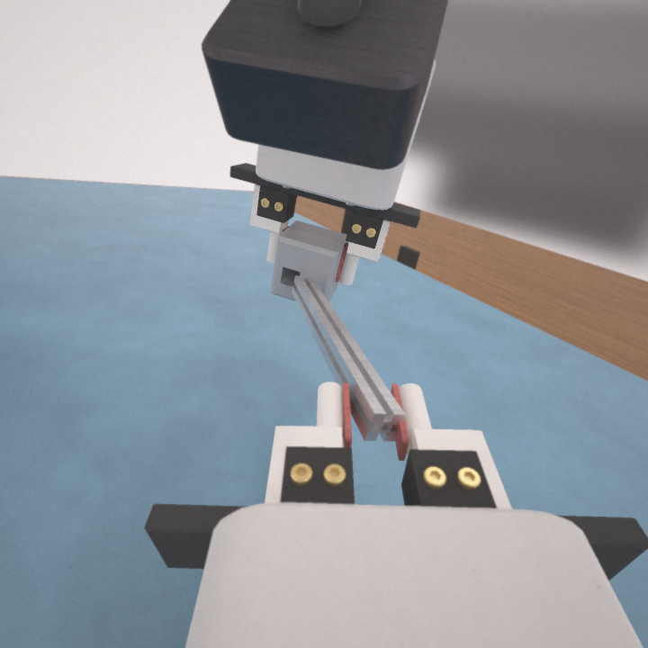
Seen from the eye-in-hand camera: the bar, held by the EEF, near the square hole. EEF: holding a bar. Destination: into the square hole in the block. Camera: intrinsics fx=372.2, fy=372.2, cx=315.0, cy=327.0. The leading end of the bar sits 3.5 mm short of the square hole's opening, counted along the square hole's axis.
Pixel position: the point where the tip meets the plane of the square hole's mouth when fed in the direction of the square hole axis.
(303, 282)
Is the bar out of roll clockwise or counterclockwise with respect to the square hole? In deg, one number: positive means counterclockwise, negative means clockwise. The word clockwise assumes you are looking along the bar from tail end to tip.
-3
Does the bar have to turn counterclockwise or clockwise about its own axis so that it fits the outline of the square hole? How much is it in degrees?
3 deg counterclockwise
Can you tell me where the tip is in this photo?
(301, 285)
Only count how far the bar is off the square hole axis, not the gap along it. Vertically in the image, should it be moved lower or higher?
Higher
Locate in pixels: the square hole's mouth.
(290, 277)
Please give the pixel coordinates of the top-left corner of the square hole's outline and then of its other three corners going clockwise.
(282, 266), (300, 272), (297, 288), (280, 283)
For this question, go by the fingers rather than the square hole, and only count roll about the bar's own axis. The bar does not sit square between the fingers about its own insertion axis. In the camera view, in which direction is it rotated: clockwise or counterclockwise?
Clockwise
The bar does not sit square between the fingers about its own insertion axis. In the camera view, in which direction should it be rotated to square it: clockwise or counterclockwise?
Counterclockwise
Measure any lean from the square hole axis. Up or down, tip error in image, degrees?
Down 4°
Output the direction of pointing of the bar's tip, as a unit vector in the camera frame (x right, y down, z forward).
[-0.23, -0.45, 0.86]
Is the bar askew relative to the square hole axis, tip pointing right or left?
Left
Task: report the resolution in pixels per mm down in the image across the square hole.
1.6
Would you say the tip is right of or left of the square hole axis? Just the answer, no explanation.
Right
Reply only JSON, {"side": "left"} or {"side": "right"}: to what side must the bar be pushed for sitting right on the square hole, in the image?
{"side": "left"}
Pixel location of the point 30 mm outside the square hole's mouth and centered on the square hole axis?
(271, 300)
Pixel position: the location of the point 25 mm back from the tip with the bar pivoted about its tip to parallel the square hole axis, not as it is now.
(287, 305)
